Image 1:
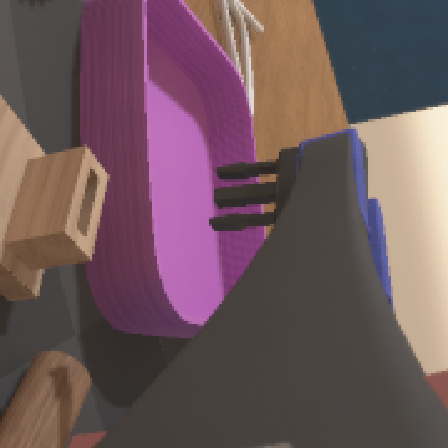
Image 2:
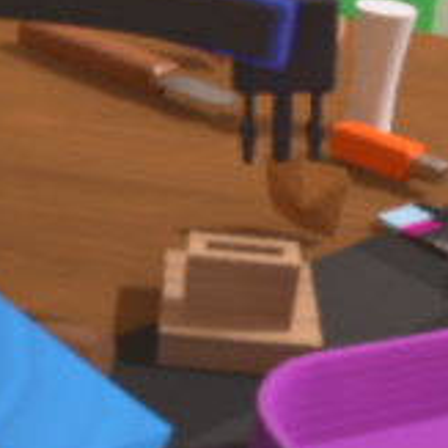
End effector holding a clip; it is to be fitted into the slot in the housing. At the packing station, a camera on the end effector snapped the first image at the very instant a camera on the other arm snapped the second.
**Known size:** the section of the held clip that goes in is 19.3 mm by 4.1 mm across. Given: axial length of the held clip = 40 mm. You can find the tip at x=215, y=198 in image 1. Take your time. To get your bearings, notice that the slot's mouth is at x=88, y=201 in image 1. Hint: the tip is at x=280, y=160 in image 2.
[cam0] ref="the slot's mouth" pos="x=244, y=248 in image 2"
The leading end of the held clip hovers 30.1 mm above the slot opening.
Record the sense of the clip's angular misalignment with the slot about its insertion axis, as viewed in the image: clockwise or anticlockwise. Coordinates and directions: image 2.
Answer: anticlockwise
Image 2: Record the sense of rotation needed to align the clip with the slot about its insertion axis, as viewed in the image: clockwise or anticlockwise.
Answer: clockwise
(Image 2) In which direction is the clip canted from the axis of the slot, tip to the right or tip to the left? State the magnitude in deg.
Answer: 5.0 deg right
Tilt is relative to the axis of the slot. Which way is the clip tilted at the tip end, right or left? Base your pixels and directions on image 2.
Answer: Right
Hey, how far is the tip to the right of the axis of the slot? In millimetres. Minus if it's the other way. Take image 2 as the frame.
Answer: 5.6
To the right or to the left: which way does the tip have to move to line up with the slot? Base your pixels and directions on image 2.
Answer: left
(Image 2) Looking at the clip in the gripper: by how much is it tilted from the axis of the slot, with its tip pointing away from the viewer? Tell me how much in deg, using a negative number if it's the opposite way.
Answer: 2.1
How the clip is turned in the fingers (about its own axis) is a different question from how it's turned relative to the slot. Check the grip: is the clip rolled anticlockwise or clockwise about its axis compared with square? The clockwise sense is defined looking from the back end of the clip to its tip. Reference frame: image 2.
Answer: anticlockwise
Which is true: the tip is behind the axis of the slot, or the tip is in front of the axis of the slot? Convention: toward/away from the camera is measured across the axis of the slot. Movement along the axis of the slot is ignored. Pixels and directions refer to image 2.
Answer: in front
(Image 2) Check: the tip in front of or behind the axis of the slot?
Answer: in front
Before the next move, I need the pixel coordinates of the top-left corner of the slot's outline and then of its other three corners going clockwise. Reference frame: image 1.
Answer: x=90, y=166, x=99, y=177, x=86, y=239, x=76, y=227
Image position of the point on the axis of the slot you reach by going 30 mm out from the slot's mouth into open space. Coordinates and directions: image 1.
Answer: x=193, y=179
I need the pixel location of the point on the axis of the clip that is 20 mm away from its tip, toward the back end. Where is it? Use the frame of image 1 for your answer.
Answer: x=289, y=190
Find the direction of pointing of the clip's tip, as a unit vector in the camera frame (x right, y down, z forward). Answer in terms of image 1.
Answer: [-0.98, 0.12, 0.17]
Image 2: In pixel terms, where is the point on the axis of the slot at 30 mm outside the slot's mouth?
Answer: x=259, y=137
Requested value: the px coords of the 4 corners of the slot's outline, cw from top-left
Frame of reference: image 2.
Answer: x=204, y=240, x=283, y=247, x=284, y=256, x=204, y=249
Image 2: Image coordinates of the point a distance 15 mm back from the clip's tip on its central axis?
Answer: x=282, y=99
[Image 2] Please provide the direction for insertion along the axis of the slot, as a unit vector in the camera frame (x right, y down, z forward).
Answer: [-0.07, 0.93, 0.37]
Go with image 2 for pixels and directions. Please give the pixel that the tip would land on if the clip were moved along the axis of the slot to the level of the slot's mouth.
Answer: x=263, y=275
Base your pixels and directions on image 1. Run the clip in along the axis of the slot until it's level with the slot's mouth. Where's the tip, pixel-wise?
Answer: x=114, y=218
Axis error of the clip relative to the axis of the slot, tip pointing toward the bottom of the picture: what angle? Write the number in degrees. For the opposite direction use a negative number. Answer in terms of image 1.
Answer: -4.9
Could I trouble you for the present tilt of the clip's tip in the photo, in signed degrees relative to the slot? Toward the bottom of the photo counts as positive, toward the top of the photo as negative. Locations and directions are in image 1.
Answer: -4.9°
